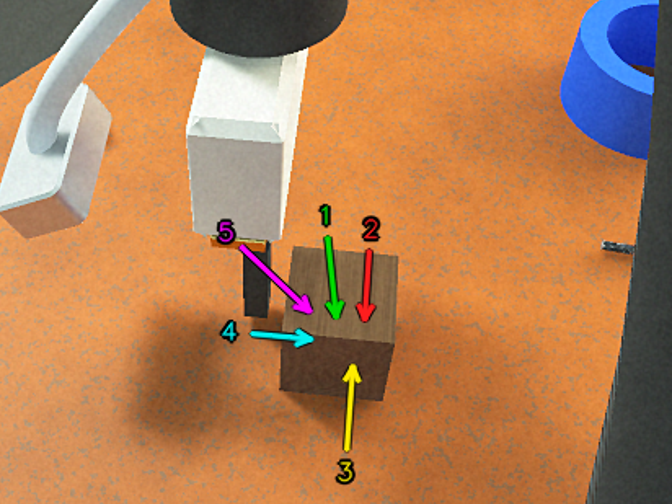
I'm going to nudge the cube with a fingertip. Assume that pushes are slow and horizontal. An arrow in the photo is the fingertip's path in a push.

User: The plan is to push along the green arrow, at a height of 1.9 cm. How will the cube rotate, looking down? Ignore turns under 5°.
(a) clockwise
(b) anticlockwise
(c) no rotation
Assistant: c
